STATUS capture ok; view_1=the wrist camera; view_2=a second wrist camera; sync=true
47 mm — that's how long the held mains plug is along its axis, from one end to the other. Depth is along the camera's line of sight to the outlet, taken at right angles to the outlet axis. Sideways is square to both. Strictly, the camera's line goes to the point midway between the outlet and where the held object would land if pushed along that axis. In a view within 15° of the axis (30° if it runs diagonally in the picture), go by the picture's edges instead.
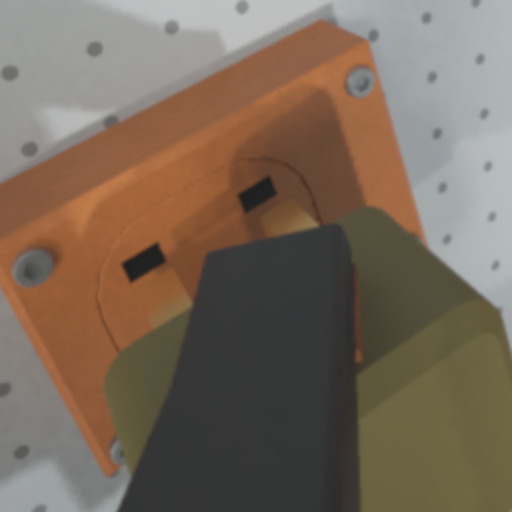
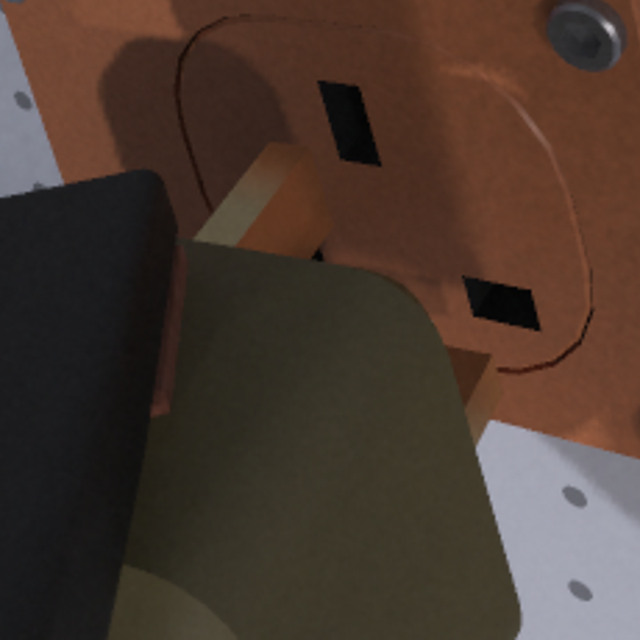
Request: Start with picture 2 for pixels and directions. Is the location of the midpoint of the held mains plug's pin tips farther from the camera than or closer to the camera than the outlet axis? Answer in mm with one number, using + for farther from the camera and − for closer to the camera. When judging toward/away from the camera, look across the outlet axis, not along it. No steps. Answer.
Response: -0.1
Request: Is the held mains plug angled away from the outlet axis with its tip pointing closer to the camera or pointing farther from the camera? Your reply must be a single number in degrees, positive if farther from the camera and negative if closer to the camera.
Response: +1.7
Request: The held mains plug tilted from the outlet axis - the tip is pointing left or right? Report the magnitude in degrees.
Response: 2.4 degrees left
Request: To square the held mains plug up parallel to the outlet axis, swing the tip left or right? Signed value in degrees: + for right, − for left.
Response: +2.4
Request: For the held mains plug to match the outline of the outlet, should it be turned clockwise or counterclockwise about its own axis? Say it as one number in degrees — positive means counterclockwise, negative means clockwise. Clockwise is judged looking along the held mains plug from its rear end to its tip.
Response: -0.1
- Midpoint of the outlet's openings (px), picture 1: (220, 269)
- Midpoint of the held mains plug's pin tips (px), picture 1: (237, 293)
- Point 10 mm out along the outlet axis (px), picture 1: (243, 299)
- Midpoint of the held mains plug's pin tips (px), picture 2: (326, 252)
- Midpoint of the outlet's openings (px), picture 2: (369, 193)
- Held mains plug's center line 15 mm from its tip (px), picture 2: (239, 379)
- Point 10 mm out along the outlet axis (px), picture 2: (313, 267)
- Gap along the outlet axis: 7.9 mm
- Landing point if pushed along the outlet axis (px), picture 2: (370, 194)
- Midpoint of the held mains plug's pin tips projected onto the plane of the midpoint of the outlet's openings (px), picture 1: (219, 270)
